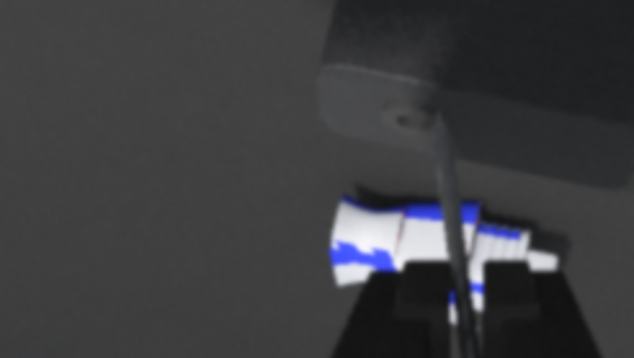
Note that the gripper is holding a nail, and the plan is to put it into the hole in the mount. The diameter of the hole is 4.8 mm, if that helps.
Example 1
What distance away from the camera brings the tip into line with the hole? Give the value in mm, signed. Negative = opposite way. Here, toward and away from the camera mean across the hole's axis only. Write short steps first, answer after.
Tip at (438, 112), hole at (413, 123)
Gap along the axis ≈ 2.0 mm
Pushed straight in, it lands at (441, 98)
Its miss has a component of 29.9 px toward the camera
Scale that way ≈ 2.99 px/mm
Offset = 29.9 / 2.99 = 10.0 mm
Final answer: 10.0
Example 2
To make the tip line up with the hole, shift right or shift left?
Left
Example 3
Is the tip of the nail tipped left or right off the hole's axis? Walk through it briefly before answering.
Tip at (438, 112)
30 mm back along its center line: (467, 332)
If it were straight, that would be at (392, 326)
The difference has a component of 75.2 px right
At about 7.88 px/mm, that's 75.2 / 7.88 = 9.5 mm
Its back end leans asin(9.5 / 30) = 18° that way, so its tip points left
Final answer: Left
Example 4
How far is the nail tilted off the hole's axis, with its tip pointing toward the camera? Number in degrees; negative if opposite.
2
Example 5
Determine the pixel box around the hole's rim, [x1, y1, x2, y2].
[396, 115, 429, 130]
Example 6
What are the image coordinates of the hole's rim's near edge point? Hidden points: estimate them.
(414, 116)
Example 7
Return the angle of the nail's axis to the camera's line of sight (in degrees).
69 degrees
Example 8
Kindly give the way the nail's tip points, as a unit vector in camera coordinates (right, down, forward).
[-0.13, -0.96, 0.24]
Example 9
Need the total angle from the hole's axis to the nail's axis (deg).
19 degrees
